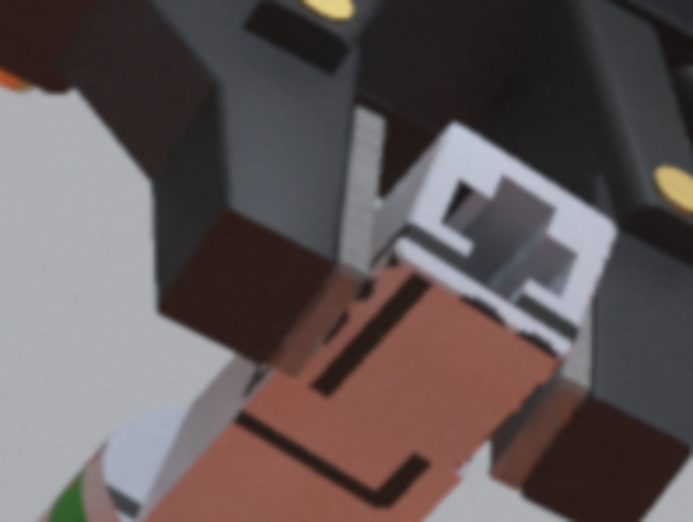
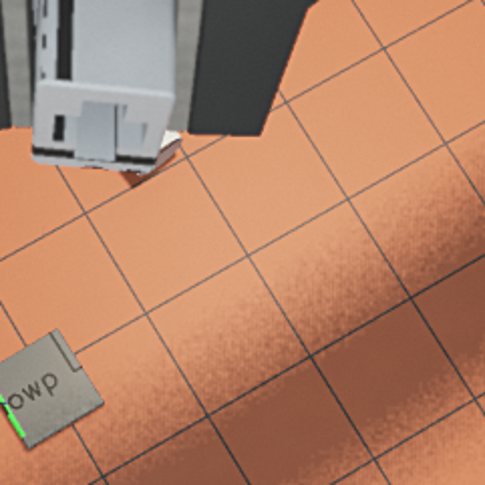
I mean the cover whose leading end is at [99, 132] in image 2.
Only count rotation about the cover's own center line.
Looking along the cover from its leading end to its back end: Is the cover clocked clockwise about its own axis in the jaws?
Yes
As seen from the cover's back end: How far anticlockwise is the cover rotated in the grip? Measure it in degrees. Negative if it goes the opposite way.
6
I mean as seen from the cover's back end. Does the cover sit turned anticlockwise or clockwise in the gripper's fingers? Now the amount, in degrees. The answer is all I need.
6 degrees anticlockwise
